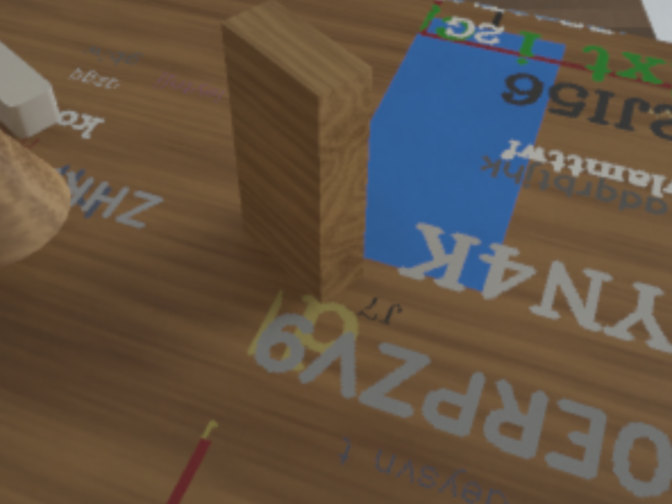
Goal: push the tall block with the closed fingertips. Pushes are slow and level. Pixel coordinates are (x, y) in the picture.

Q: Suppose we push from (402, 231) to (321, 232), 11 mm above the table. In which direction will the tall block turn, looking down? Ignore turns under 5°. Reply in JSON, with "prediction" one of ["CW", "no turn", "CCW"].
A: {"prediction": "CW"}
